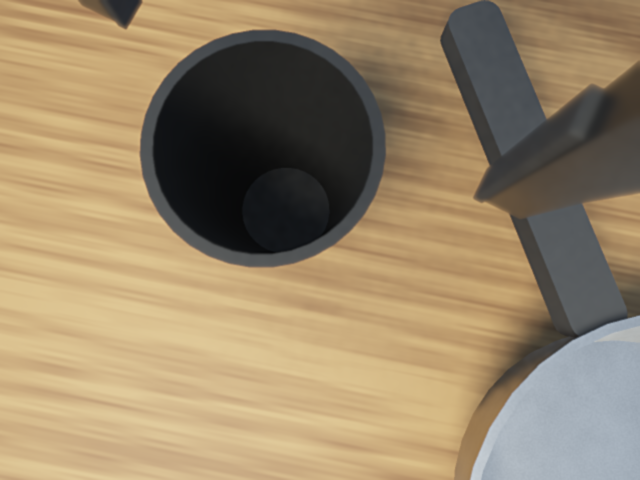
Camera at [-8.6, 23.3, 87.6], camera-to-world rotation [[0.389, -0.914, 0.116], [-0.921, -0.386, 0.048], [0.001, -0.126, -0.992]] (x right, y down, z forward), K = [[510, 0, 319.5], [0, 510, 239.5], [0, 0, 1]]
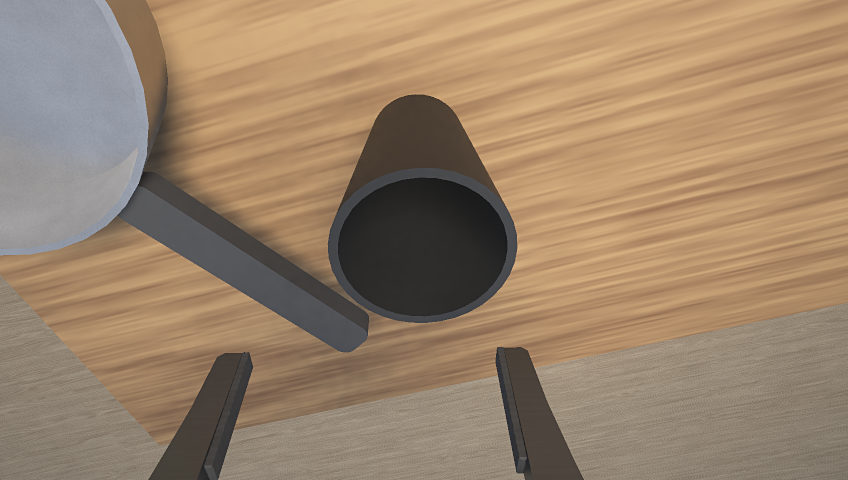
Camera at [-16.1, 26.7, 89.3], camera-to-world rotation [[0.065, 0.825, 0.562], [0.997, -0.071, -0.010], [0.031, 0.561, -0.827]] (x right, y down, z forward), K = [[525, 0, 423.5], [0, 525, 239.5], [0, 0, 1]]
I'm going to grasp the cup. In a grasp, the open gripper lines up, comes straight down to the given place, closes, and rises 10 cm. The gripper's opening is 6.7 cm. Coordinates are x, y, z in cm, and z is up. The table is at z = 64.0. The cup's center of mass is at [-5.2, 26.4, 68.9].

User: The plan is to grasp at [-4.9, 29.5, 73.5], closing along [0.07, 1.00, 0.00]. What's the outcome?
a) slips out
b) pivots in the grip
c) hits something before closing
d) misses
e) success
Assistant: e
